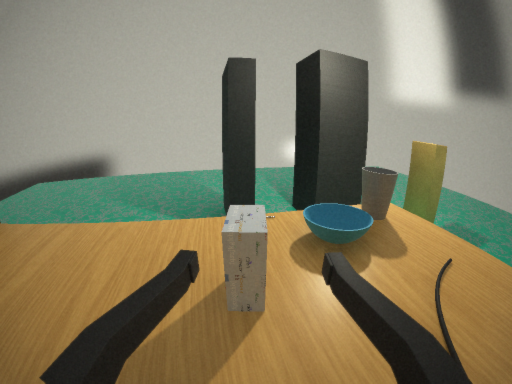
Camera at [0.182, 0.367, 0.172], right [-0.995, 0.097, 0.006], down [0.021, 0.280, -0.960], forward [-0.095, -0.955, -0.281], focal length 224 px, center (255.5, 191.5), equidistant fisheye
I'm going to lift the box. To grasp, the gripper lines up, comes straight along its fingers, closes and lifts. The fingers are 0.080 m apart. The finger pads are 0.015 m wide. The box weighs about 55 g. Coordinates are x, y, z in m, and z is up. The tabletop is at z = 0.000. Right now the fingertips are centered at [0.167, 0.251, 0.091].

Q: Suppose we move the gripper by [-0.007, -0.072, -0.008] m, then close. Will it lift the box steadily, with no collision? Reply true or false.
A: true

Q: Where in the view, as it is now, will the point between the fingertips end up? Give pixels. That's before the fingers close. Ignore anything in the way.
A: [258, 226]

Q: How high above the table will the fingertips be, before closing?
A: 0.083 m
